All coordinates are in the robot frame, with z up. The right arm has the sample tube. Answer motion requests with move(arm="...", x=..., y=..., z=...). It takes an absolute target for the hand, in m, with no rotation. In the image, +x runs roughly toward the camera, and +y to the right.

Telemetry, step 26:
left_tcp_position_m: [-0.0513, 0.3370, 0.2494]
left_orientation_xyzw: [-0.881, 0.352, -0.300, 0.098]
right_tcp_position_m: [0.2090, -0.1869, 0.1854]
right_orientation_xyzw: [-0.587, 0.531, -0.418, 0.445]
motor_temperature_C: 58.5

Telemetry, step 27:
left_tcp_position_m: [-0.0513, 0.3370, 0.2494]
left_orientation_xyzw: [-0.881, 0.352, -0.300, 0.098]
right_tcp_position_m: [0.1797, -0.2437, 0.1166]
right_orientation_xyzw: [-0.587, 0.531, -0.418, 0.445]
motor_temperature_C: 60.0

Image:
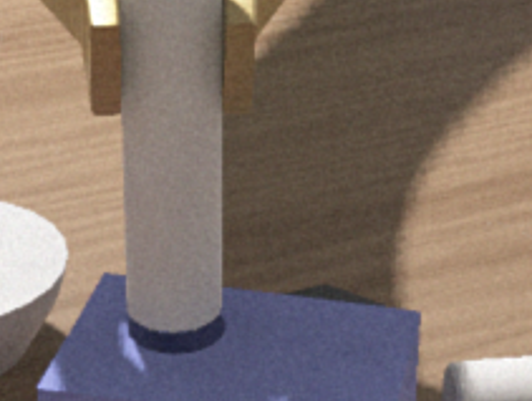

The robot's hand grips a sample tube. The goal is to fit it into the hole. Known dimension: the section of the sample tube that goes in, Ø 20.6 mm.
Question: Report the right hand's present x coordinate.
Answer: 0.1797
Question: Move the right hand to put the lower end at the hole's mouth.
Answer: move(arm="right", x=0.1800, y=-0.2433, z=0.1123)
